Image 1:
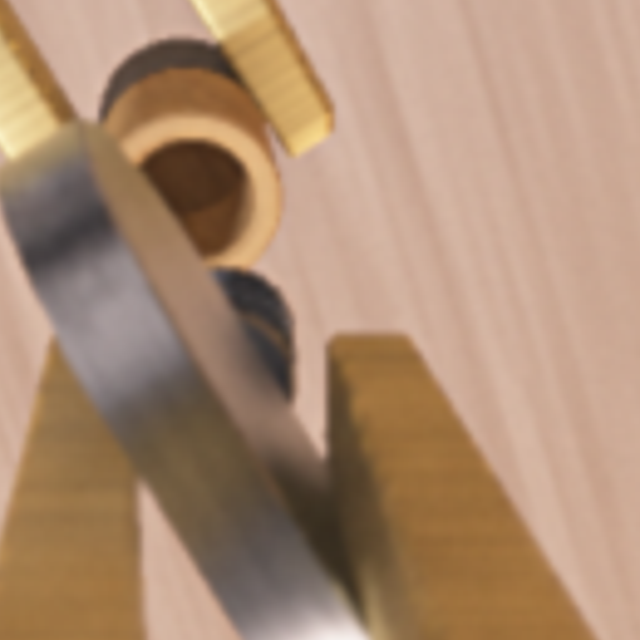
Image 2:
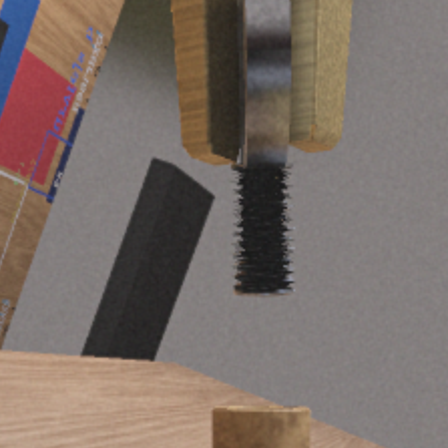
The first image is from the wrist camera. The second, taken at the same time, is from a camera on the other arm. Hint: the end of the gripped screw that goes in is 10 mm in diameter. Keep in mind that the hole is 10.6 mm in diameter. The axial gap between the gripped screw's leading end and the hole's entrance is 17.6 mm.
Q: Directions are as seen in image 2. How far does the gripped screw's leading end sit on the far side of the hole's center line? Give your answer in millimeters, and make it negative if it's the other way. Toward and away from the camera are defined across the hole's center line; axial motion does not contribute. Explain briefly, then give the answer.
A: Image 2: leading end at [263, 293], hole at [261, 407]
Image 1: leading end at [229, 329], hole at [191, 201]
Let g be the gap along the axis, d the offset away from image 2's camera, and s the offset to the right in image 2
s ≈ 0.3 mm
In image 2 it looks 17.8 mm out along the axis: 1.0 g + 0.03 d = 17.8
In image 1 it looks 9.7 mm out along the axis: 0.3 g + 0.89 d + 0.35 s = 9.7
Solving: g = 17.7 mm, d = 4.8 mm
So: 4.8

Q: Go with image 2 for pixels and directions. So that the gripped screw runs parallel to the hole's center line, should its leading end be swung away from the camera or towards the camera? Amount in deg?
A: towards, 11°
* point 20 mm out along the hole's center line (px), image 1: [202, 283]
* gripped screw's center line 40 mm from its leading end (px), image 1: [216, 458]
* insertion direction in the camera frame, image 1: [0.00, -0.25, 0.97]
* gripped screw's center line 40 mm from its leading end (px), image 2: [259, 22]
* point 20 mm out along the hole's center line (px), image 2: [261, 275]
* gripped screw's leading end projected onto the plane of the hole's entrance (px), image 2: [263, 406]
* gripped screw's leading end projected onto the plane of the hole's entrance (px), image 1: [217, 254]

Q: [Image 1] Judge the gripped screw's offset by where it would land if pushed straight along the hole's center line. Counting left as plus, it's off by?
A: -1.5 mm

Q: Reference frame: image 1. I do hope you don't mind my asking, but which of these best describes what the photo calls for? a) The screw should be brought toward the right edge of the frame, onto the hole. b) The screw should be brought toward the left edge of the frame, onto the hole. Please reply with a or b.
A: b
